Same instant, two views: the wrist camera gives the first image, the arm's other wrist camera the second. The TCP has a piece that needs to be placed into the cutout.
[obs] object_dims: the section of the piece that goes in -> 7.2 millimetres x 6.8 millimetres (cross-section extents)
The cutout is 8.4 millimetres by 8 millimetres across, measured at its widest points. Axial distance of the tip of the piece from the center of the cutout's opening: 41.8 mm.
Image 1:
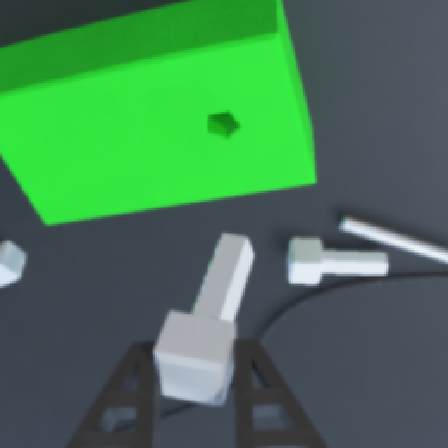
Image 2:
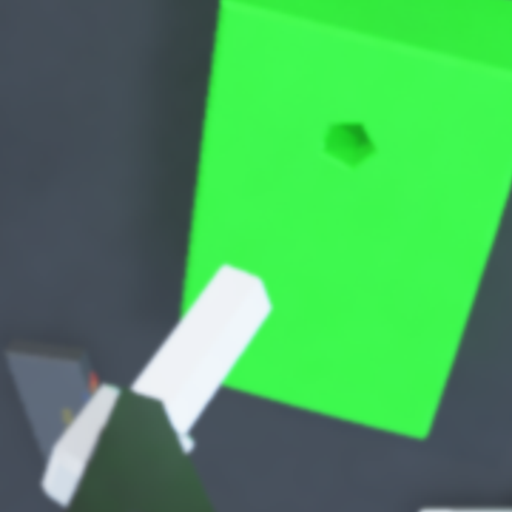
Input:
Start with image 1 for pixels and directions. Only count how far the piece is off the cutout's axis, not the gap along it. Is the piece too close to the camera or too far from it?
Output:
Too close
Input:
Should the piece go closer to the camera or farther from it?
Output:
Farther
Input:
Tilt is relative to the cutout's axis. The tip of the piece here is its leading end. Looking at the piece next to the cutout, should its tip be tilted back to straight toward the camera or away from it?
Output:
Its tip should be tilted back toward the camera.
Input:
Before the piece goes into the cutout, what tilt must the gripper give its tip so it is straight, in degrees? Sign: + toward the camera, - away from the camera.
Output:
+9°
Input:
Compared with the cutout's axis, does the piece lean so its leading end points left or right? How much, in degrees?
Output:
Right, 12°
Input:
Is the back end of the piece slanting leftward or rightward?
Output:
It slants leftward.
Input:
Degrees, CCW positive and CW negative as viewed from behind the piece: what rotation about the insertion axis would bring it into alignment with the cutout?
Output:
13°
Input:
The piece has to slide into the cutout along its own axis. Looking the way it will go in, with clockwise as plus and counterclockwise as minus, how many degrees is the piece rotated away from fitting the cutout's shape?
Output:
+13°
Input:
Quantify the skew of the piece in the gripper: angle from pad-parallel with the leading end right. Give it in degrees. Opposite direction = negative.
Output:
+14
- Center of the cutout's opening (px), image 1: (221, 125)
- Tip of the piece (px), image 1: (235, 246)
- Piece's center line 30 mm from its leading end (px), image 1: (192, 370)
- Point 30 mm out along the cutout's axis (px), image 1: (215, 220)
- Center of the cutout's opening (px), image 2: (347, 145)
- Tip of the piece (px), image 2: (242, 289)
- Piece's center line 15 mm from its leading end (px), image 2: (177, 380)
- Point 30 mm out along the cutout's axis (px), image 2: (300, 272)
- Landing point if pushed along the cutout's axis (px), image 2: (321, 105)
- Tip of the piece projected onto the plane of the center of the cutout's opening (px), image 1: (239, 105)
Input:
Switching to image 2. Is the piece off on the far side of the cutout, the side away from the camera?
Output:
No
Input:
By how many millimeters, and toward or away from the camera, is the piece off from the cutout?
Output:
4.9 mm toward the camera.
